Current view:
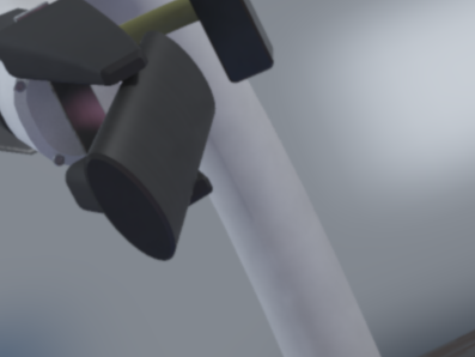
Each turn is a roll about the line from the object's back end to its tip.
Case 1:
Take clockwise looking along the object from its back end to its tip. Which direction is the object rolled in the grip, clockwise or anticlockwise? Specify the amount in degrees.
clockwise, 7°
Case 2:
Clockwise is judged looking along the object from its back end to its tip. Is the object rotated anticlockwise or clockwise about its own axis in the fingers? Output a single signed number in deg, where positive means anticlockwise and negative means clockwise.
-7
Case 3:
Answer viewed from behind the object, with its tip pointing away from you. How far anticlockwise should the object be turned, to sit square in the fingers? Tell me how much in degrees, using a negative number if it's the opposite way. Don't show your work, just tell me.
+7
